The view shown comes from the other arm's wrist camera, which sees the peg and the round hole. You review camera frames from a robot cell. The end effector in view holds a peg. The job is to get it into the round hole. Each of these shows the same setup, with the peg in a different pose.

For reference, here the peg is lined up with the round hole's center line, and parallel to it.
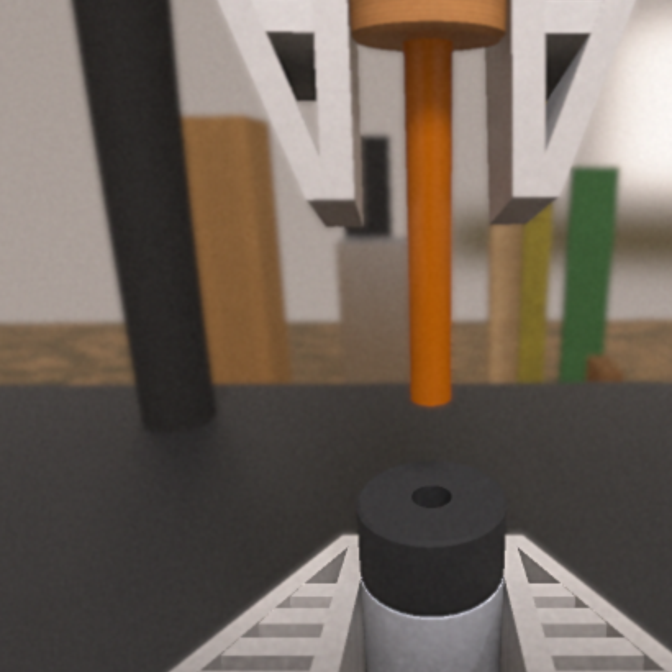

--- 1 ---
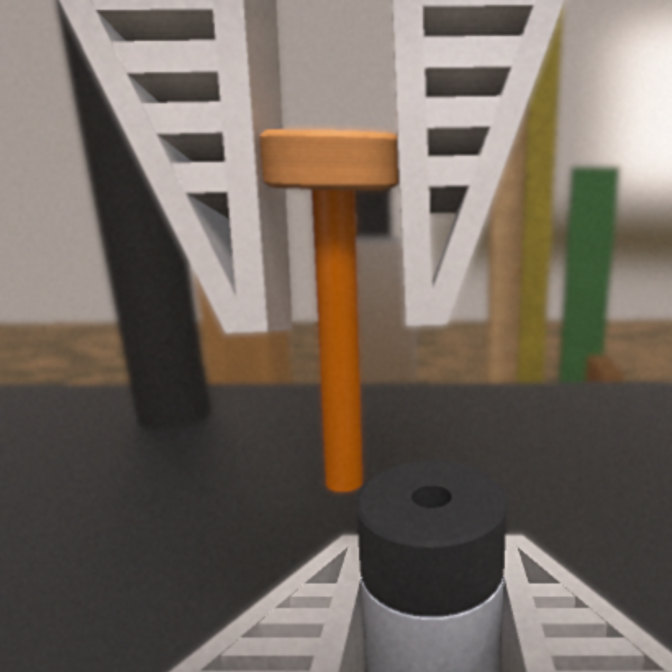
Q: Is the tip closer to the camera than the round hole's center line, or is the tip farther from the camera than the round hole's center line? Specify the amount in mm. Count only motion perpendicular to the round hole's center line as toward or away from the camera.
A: farther, 3.6 mm
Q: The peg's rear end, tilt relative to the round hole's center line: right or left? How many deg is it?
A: right, 1 degree
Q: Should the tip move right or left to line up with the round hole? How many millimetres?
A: right, 9.6 mm

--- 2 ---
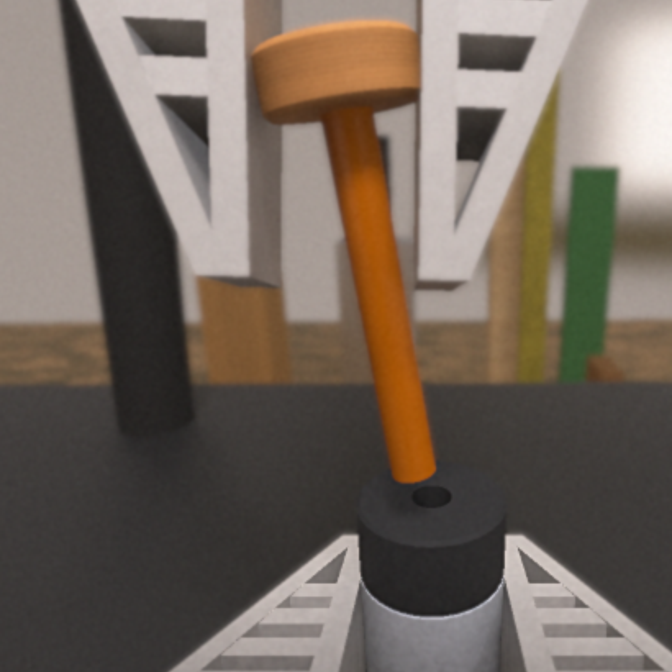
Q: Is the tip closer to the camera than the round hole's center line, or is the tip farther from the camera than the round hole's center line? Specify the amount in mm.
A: closer, 6.0 mm
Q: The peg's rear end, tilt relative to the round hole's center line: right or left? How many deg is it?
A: left, 9 degrees
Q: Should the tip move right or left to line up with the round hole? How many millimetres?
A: right, 1.8 mm

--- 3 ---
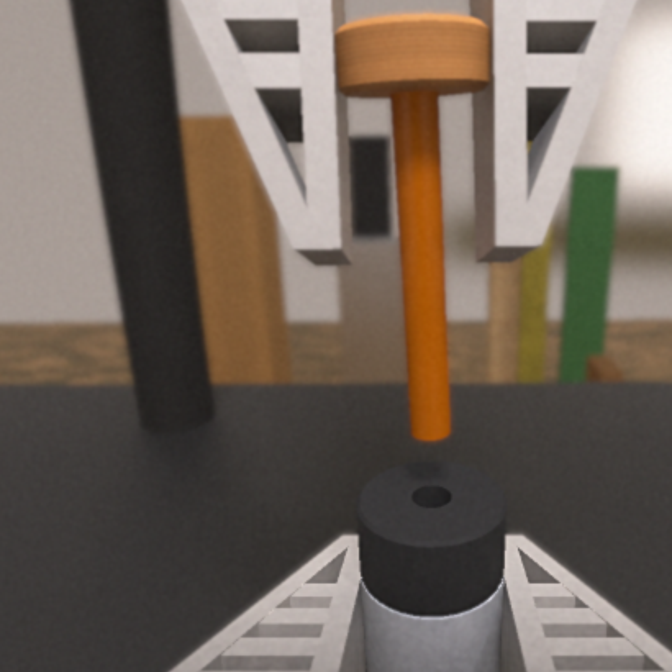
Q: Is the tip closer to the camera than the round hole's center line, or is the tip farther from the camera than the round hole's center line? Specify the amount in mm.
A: closer, 0.1 mm
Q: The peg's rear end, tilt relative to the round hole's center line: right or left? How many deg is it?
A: left, 2 degrees
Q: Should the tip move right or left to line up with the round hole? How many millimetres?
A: 0.0 mm

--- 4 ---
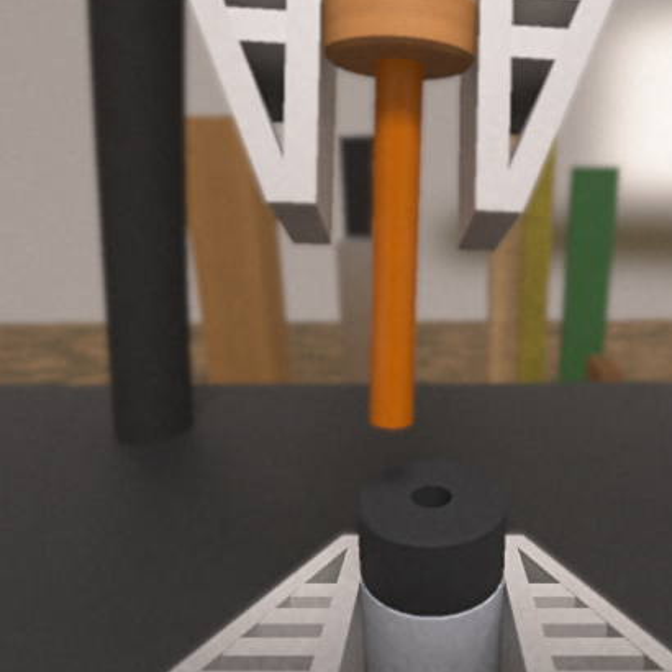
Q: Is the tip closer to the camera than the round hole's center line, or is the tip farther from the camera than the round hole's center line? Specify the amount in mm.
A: closer, 2.7 mm
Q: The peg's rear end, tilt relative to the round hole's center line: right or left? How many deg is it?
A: right, 3 degrees
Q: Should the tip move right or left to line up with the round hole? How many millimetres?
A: right, 4.0 mm
